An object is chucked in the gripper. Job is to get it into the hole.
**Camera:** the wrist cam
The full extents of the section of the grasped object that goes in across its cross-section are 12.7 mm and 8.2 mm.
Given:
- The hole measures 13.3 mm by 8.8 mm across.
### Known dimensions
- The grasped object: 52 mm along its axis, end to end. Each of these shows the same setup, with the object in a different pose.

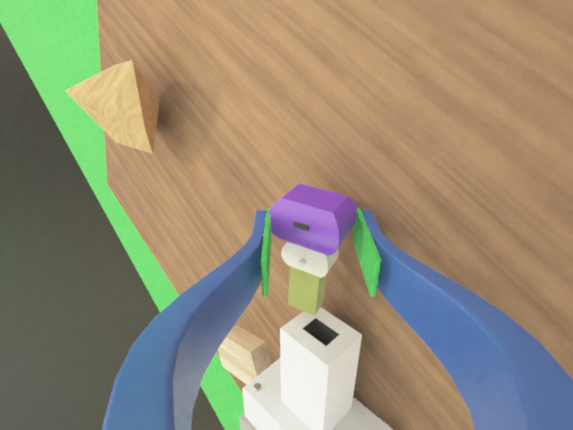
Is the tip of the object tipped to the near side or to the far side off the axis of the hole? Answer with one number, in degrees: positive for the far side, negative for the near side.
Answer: 2
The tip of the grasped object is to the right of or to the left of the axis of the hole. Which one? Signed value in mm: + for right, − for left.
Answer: -7.0
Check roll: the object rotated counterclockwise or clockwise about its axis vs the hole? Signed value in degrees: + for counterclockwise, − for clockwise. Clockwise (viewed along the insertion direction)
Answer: 17
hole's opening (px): (320, 331)
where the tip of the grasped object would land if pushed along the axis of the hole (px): (305, 319)

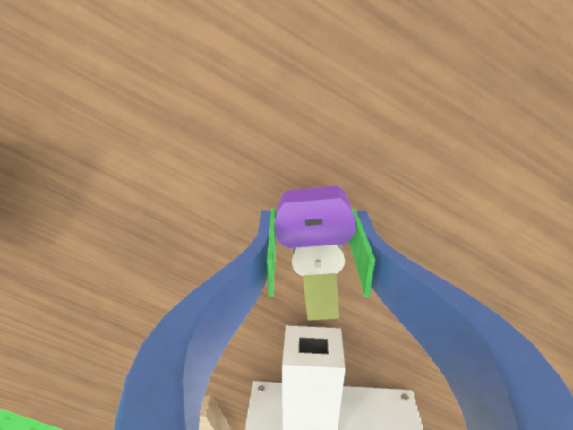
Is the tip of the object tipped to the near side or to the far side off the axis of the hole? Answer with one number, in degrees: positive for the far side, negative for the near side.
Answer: -6
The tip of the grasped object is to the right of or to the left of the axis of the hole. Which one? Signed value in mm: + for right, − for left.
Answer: 3.4
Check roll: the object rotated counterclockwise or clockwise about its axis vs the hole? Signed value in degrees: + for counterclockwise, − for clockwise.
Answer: 0
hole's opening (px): (313, 345)
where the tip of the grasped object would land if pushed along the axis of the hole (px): (320, 351)
